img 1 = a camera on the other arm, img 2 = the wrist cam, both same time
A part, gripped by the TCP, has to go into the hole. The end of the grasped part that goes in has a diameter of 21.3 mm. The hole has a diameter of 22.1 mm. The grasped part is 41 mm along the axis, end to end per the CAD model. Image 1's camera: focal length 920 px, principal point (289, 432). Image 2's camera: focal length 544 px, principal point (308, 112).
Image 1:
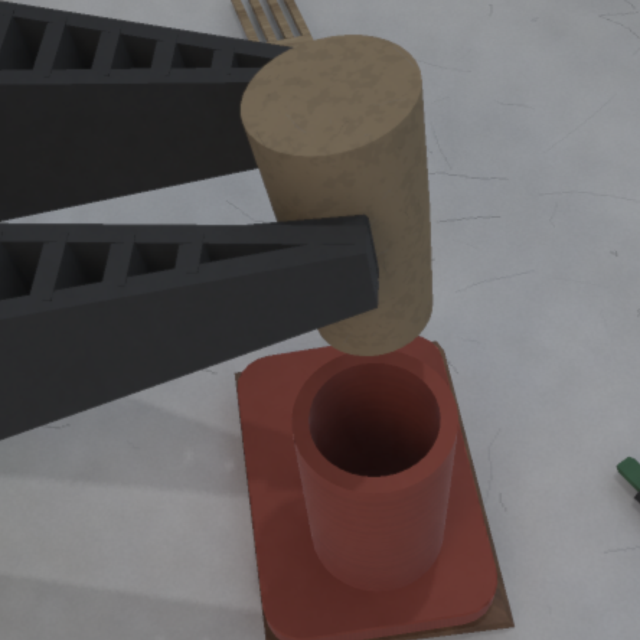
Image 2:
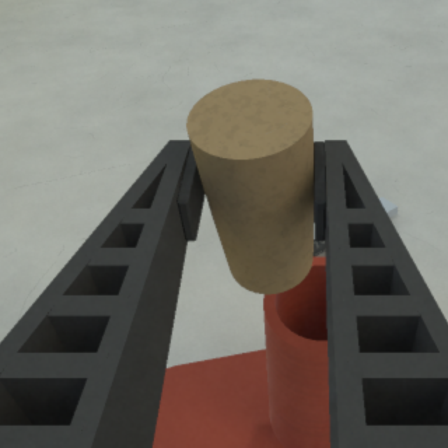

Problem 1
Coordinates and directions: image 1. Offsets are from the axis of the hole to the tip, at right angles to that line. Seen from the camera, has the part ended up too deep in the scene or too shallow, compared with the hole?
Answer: Too deep

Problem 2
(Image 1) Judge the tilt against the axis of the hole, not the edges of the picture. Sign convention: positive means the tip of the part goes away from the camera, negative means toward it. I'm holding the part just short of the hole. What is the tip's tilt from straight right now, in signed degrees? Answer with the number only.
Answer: -4

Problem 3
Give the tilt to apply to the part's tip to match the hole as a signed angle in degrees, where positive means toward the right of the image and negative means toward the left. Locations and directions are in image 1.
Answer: -6°

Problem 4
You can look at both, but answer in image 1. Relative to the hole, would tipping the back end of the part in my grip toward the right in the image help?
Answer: Yes

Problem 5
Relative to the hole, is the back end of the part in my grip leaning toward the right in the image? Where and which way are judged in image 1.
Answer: No
